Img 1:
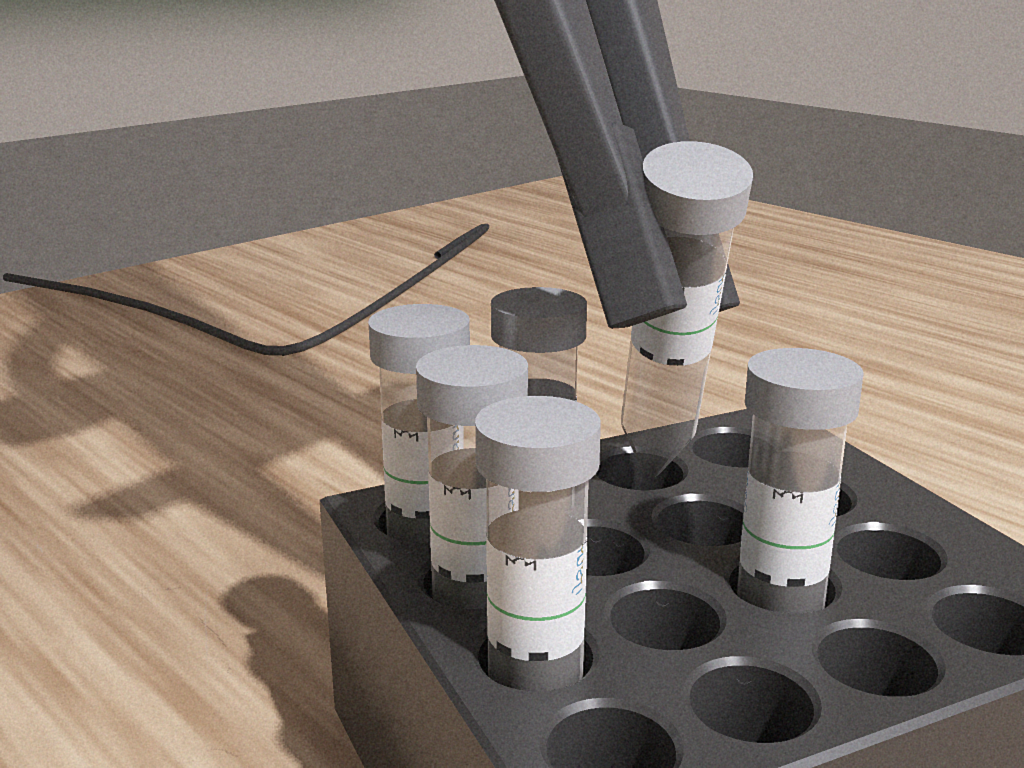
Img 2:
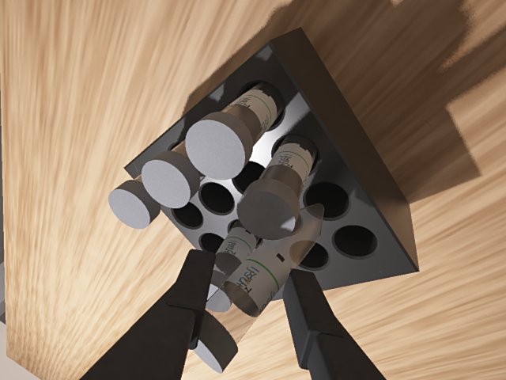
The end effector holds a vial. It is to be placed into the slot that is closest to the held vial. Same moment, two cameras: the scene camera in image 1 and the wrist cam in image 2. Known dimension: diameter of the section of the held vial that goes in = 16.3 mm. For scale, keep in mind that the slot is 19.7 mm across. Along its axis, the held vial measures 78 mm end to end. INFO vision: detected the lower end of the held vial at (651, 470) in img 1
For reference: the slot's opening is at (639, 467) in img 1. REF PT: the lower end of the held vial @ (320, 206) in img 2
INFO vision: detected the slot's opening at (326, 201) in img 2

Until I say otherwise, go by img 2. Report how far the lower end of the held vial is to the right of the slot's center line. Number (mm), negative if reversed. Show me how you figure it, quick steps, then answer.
Leading end at (320, 206), slot at (326, 201)
Gap along the axis ≈ 0.8 mm
Pushed straight in, it lands at (320, 205)
Its miss has a component of 4.8 px left
Scale that way ≈ 2.24 px/mm
Offset = 4.8 / 2.24 = 2.1 mm
Answer: -2.1
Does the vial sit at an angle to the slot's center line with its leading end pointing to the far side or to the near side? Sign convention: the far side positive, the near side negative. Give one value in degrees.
-8
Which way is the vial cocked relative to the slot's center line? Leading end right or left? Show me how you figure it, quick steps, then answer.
Leading end at (320, 206)
50 mm back along its center line: (253, 284)
If it were straight, that would be at (296, 294)
The difference has a component of 45.5 px left
At about 2.94 px/mm, that's 45.5 / 2.94 = 15.5 mm
Its rear end leans asin(15.5 / 50) = 18° that way, so its leading end points right
Answer: Right
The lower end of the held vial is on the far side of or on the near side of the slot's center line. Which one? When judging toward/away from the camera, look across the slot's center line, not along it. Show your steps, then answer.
Img 2: leading end at (320, 206), slot at (326, 201)
Img 1: leading end at (651, 470), slot at (639, 467)
Let g be the gap along the axis, d the offset away from img 2's camera, and s the offset to the right in img 2
s ≈ -2.2 mm
In img 2 it looks 2.9 mm out along the axis: 0.58 g + 0.82 d + 0.01 s = 2.9
In img 1 it looks -0.5 mm out along the axis: 0.89 g - 0.08 d + 0.44 s = -0.5
Solving: g = 0.8 mm, d = 3.0 mm
Answer: Far side
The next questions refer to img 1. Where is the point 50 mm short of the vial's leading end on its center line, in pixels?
(678, 292)
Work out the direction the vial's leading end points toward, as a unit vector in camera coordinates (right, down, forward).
[-0.03, 0.74, 0.67]
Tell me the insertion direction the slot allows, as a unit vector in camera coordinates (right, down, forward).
[0.00, 0.92, 0.39]
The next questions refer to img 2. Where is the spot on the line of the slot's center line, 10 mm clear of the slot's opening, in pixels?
(323, 214)
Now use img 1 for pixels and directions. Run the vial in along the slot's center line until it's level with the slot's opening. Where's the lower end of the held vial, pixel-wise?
(651, 473)
